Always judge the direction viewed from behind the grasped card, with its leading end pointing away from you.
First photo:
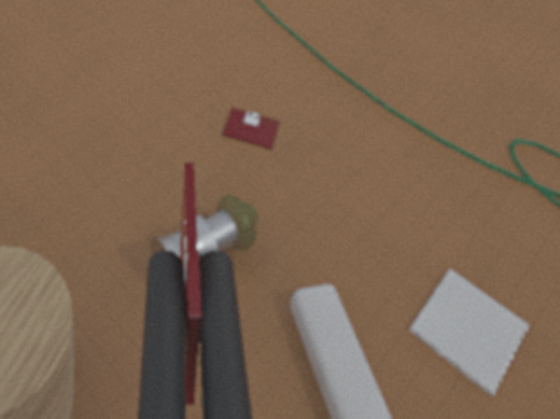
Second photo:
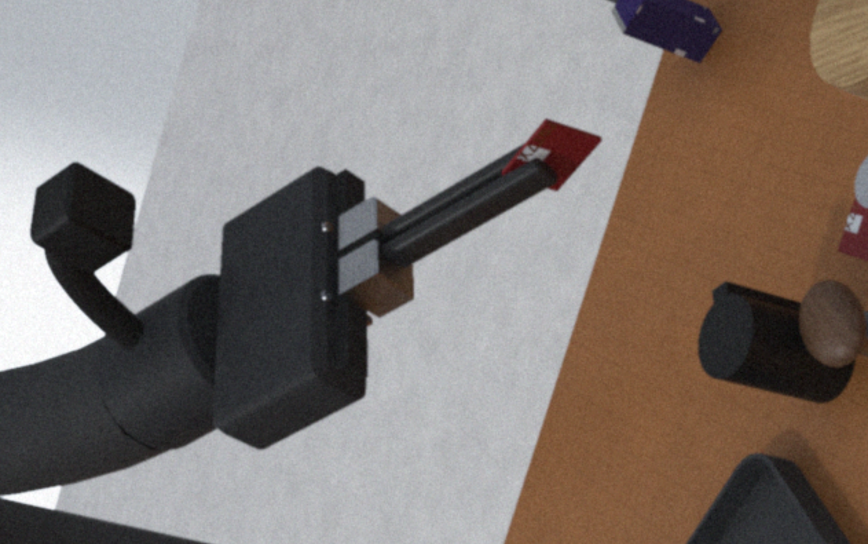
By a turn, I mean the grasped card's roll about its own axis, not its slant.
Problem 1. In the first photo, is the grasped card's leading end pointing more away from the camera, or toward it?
Away

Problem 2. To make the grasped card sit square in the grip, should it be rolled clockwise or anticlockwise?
Anticlockwise

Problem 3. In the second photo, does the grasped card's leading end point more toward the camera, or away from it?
Toward
